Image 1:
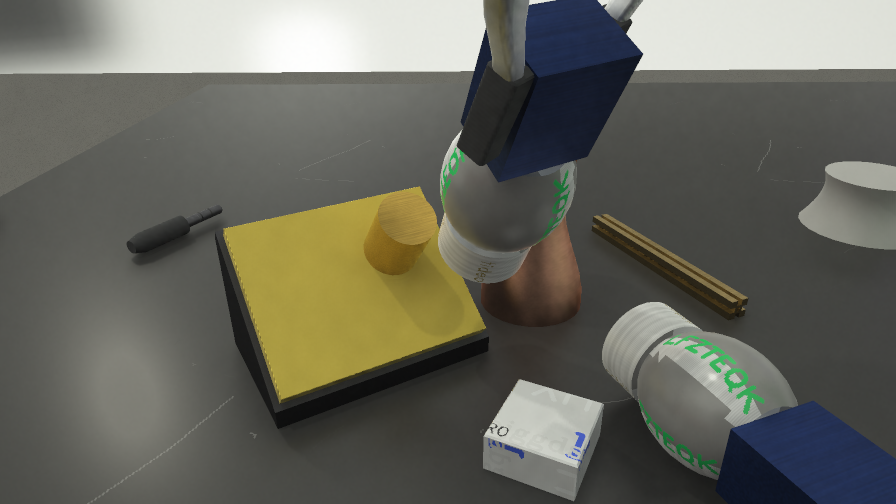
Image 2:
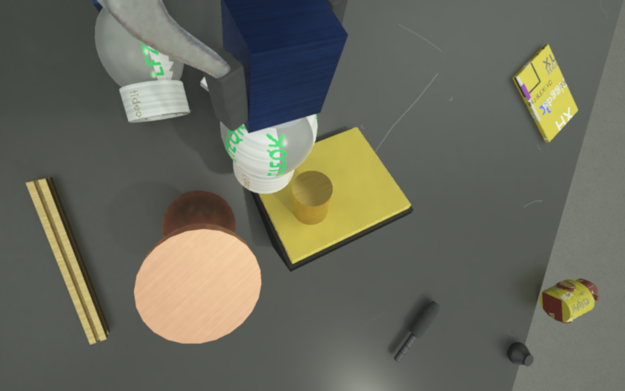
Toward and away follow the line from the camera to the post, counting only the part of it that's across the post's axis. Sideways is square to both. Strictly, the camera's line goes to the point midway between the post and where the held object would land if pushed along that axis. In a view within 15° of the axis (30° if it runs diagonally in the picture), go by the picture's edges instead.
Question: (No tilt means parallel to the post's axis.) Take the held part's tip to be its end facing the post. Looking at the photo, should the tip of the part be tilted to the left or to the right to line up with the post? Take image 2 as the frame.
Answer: To the right.

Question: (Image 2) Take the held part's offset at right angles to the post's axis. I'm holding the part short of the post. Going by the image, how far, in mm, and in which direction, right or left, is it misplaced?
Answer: 28.3 mm, left

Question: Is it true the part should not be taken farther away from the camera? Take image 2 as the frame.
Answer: Yes

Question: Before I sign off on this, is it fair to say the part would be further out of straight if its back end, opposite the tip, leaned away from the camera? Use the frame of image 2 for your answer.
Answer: No

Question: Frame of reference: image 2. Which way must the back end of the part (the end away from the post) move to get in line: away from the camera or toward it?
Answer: Away from the camera

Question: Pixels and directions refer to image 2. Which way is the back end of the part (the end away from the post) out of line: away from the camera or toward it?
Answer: Toward it
